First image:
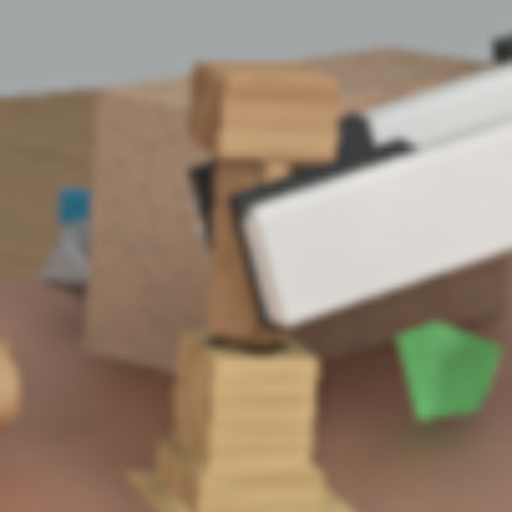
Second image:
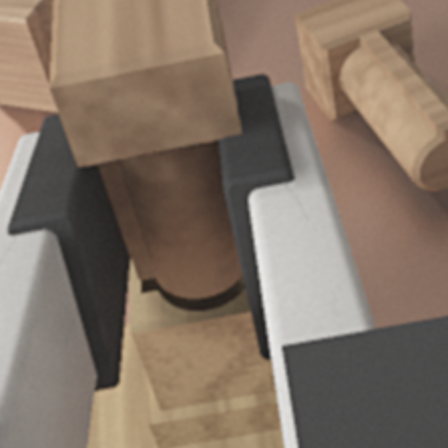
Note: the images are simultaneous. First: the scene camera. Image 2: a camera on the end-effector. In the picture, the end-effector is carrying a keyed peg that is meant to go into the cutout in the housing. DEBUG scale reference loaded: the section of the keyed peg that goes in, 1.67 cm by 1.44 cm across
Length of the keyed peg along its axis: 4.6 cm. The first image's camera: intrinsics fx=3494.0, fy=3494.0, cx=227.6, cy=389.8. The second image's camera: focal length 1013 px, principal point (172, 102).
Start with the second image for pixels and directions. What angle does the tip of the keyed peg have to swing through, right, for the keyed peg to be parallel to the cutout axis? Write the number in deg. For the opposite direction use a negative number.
0
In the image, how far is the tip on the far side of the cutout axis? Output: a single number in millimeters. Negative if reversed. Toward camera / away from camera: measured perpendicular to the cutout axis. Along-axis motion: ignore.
-0.1
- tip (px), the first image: (248, 333)
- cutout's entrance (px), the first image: (247, 344)
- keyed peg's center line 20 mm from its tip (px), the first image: (255, 219)
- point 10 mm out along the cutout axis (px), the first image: (250, 287)
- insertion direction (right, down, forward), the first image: [-0.06, 0.97, 0.24]
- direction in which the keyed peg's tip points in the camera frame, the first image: [-0.06, 0.97, 0.24]
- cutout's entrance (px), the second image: (203, 271)
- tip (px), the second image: (202, 263)
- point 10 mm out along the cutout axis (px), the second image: (190, 226)
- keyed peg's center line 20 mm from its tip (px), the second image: (175, 167)
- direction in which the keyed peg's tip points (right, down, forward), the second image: [0.20, 0.75, 0.63]
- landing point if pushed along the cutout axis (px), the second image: (204, 271)
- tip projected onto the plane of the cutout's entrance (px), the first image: (247, 344)
